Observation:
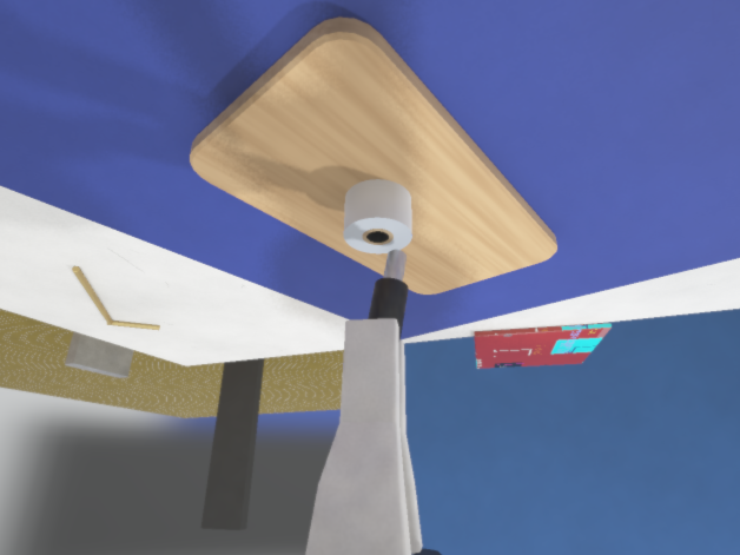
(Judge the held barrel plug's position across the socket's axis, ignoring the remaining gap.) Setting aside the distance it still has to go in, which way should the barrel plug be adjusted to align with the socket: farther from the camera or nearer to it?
Nearer
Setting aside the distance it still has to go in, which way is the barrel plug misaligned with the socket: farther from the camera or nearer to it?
Farther
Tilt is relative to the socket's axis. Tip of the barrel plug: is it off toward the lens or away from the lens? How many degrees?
Away from the lens, 5°
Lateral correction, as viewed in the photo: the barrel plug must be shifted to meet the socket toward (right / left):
Left
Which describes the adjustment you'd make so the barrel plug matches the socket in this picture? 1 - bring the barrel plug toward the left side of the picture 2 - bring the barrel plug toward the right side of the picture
1
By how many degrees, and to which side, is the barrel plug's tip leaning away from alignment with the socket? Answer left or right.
9 degrees, right
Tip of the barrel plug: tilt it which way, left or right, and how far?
9° to the left
